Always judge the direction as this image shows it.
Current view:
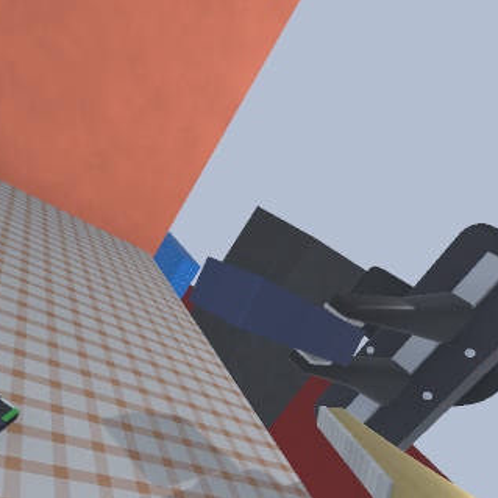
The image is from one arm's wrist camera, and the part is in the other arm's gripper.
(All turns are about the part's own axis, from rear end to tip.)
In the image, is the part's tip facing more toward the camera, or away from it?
toward
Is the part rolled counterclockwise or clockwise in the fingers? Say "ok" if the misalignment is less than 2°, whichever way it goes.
counterclockwise
